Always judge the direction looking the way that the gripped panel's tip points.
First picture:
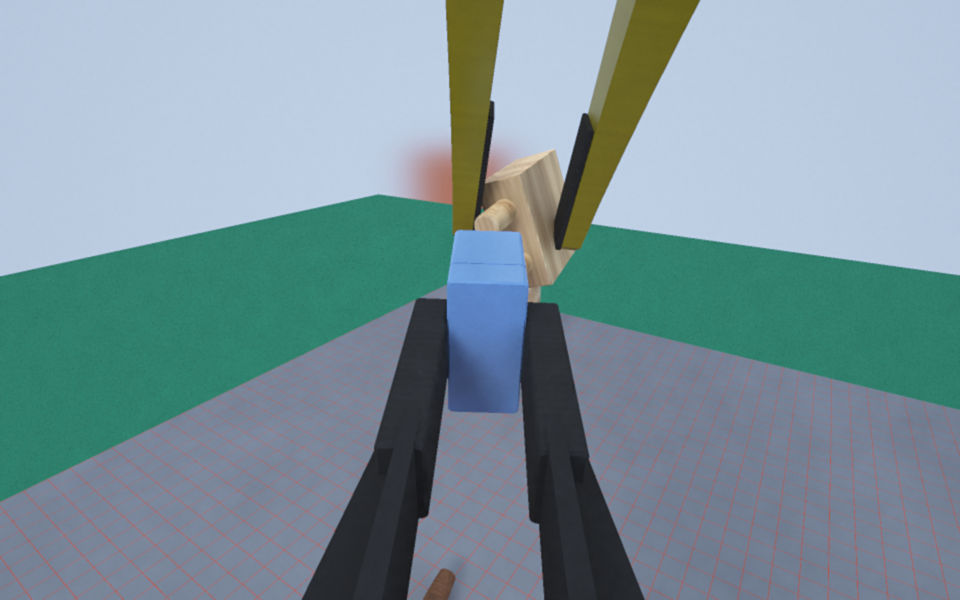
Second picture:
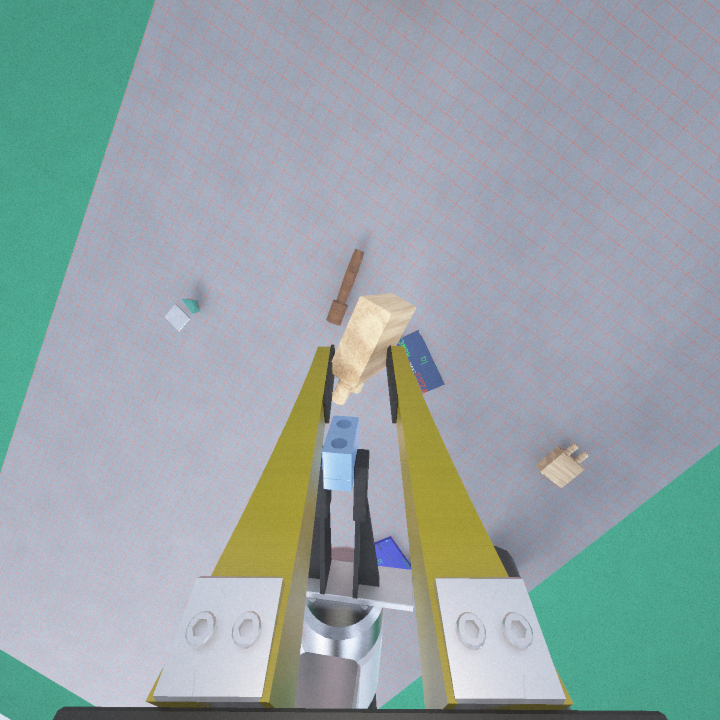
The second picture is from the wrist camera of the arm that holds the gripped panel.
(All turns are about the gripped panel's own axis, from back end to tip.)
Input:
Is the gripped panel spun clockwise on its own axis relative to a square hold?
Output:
yes
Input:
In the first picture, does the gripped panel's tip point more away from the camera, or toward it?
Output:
toward
